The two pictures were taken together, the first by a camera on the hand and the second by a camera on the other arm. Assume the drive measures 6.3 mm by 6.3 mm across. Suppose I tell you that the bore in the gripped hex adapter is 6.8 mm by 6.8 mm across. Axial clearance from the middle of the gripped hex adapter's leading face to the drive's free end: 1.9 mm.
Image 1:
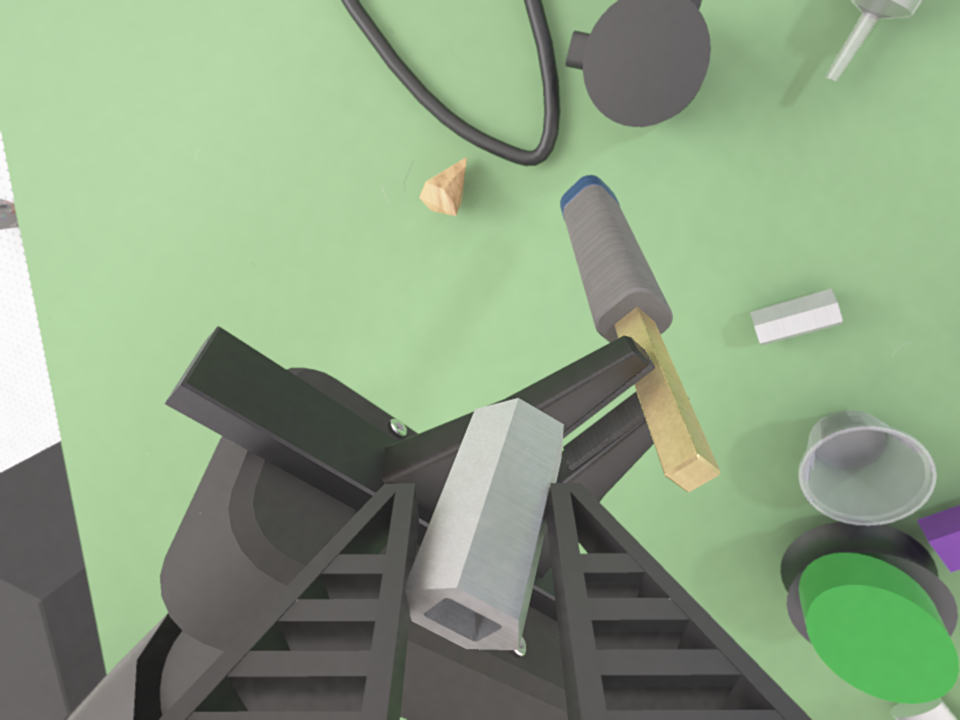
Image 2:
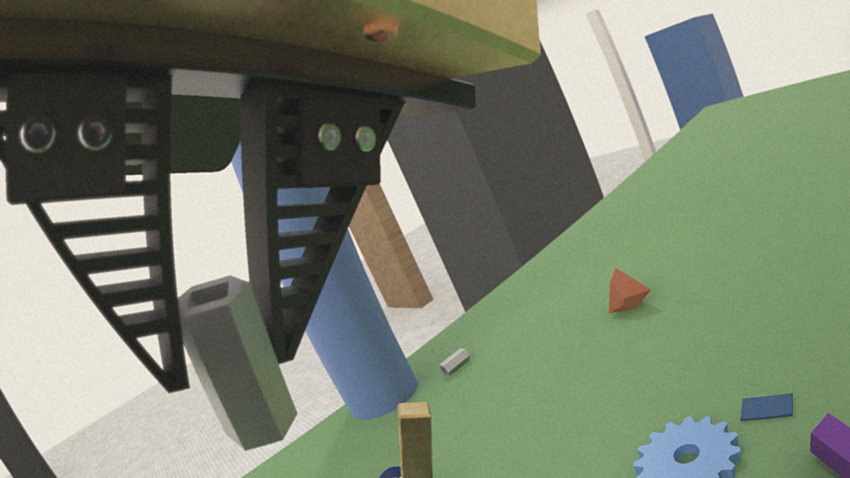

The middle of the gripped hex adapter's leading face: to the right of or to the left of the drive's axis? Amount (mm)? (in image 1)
22.7 mm left
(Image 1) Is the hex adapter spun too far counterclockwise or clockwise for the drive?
Counterclockwise
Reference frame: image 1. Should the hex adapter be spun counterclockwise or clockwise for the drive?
Clockwise
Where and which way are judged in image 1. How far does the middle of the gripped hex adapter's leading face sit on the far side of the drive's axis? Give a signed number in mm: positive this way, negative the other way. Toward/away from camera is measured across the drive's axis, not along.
-19.0
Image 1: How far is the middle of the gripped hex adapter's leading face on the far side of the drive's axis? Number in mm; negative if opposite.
-19.0
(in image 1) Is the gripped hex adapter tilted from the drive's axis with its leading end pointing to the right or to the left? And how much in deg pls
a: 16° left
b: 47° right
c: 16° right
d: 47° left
c
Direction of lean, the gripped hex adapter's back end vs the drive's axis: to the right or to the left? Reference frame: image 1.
Left
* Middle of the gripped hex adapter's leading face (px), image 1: (519, 432)
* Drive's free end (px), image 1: (693, 476)
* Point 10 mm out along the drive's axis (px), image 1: (714, 531)
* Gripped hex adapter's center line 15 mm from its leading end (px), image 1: (491, 524)
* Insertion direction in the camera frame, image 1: [0.00, -0.61, 0.79]
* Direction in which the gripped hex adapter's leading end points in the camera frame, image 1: [0.27, -0.64, 0.72]
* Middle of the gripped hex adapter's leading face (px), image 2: (262, 425)
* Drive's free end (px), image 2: (414, 408)
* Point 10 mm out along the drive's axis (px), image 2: (412, 361)
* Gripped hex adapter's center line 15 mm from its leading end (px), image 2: (232, 357)
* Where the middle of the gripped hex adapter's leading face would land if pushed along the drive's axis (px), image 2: (263, 434)
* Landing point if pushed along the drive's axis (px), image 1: (518, 422)
